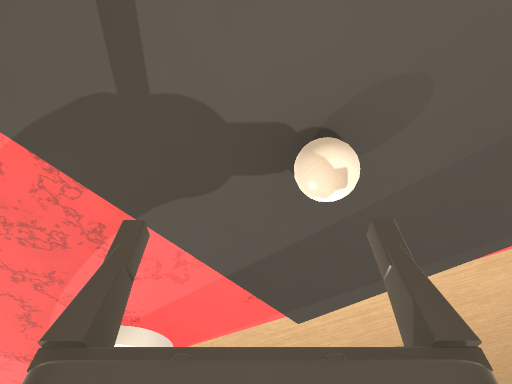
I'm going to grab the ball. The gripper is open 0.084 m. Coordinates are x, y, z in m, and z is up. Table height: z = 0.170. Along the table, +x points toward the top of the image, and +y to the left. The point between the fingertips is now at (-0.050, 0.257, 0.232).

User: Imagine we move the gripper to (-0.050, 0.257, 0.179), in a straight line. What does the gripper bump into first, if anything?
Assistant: The ball

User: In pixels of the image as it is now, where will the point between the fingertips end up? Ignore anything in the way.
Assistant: (257, 152)

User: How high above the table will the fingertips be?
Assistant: 0.009 m
